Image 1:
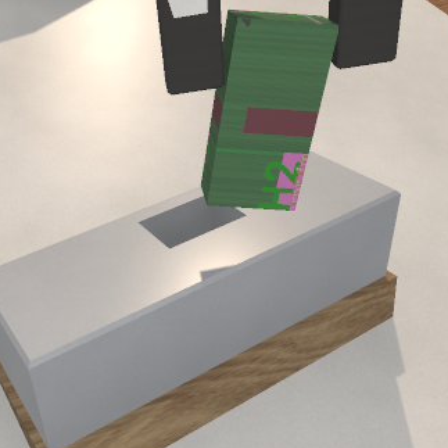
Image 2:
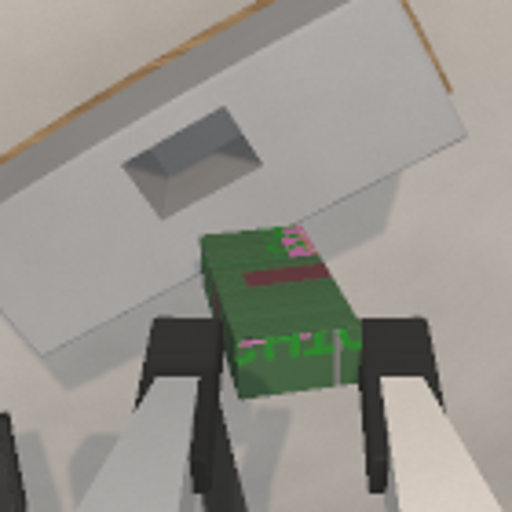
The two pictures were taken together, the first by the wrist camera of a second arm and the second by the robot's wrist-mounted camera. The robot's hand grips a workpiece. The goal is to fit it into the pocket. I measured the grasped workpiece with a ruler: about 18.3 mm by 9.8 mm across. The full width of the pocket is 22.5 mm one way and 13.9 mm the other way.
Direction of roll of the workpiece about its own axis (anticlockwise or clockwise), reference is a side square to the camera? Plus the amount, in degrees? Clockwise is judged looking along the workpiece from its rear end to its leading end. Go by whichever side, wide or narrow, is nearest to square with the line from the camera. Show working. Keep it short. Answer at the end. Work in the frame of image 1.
Across its leading end, its midline runs from [203, 195] to [288, 201]
Square to the camera, that would run from [203, 190] to [290, 206]
So it's rolled about 16° anticlockwise
Final answer: Anticlockwise, 16 degrees

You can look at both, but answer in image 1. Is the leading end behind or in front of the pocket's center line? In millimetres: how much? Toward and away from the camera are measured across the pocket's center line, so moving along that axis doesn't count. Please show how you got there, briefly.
Image 1: leading end at [246, 198], pocket at [191, 218]
Image 2: leading end at [251, 254], pocket at [191, 164]
Let g be the gap along the axis, d the offset away from image 1's camera, and s the offset to the right in image 1
s ≈ 12.2 mm
In image 1 it looks 4.0 mm out along the axis: 0.84 g + 0.55 d - 0.03 s = 4.0
In image 2 it looks 14.8 mm out along the axis: 0.43 g - 0.9 d = 14.8
Solving: g = 12.2 mm, d = -10.6 mm
Final answer: In front, 10.6 mm

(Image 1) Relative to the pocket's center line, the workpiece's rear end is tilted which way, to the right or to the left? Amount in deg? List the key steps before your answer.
Leading end at [246, 198]
30 mm back along its center line: [274, 56]
If it were straight, that would be at [249, 60]
The difference has a component of 26.2 px to the right
At about 5.49 px/mm, that's 26.2 / 5.49 = 4.8 mm
Its rear end leans asin(4.8 / 30) = 9° that way, so its leading end points to the left
Final answer: Right, 9 degrees

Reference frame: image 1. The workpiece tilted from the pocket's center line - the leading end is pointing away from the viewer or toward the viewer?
Toward

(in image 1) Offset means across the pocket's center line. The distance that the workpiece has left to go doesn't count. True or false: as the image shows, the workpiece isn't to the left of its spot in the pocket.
True

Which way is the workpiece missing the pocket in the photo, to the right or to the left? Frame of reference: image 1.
It's missing it to the right.

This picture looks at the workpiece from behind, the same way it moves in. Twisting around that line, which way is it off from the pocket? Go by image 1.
Clockwise.

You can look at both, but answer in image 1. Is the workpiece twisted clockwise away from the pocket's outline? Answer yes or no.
Yes
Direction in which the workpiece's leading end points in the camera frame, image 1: [-0.07, 0.88, 0.47]
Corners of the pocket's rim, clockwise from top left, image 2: [120, 164], [224, 105], [263, 165], [161, 220]
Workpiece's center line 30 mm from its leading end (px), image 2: [289, 338]
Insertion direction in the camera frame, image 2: [-0.05, -0.55, 0.83]
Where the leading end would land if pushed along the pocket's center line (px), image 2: [250, 221]
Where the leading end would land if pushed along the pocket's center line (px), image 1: [245, 244]

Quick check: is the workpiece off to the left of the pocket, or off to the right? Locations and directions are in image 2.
It's off to the right.

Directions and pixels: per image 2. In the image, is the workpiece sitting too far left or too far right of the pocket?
Right
